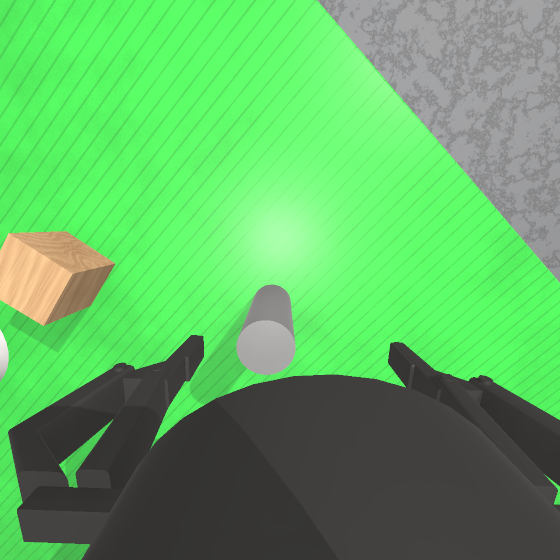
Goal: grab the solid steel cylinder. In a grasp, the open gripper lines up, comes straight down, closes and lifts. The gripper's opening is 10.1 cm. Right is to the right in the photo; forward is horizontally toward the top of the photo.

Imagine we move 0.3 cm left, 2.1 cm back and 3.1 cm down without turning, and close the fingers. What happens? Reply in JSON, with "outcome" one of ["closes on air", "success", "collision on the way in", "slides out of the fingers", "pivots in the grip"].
{"outcome": "closes on air"}

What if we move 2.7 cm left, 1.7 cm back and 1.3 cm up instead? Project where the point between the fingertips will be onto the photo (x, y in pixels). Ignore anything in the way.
(244, 391)

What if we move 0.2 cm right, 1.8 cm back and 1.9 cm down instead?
(297, 361)
